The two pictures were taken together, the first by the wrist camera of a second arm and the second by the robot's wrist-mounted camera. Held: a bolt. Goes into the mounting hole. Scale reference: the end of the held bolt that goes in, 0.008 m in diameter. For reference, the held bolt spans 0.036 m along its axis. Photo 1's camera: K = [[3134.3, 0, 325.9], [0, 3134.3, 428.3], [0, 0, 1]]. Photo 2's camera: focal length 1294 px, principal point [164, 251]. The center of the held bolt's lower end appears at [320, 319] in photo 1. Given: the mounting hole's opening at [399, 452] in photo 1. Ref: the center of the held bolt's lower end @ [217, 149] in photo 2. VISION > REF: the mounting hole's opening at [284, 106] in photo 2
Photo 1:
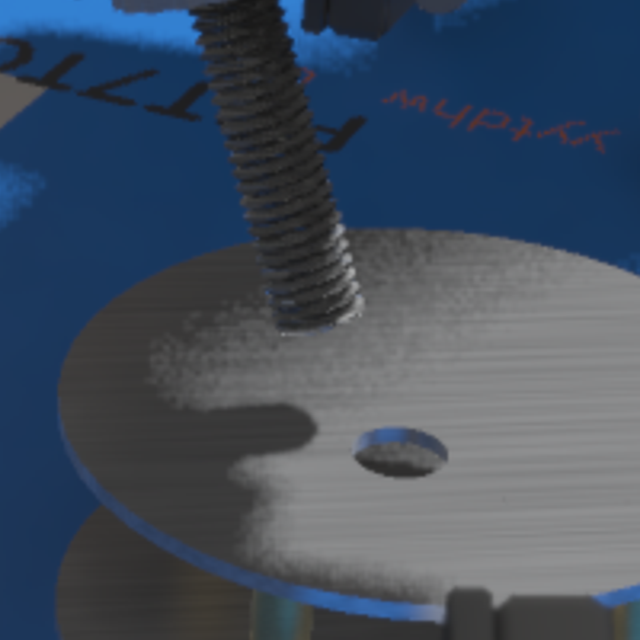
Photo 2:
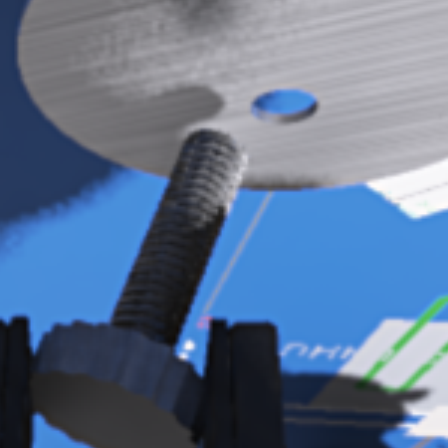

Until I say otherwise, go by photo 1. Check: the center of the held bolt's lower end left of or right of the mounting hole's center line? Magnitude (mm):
7.4 mm left

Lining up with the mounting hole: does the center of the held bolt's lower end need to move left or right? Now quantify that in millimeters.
7.4 mm right

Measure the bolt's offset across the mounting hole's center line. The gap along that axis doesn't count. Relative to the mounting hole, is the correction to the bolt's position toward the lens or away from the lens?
Toward the lens

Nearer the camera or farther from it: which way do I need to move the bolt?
Nearer the camera.

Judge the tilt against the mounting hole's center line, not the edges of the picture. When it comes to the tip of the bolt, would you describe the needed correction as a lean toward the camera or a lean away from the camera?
Away
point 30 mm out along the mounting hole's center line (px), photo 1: [425, 129]
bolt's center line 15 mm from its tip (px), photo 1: [274, 152]
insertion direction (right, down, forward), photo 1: [-0.05, 0.86, 0.51]
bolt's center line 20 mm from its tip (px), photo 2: [160, 291]
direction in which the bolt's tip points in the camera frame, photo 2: [0.33, -0.80, 0.50]
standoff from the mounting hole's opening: 8.7 mm
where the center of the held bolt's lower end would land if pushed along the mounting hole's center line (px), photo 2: [216, 84]
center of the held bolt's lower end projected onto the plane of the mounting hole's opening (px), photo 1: [315, 407]

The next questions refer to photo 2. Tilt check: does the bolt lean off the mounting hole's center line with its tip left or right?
right
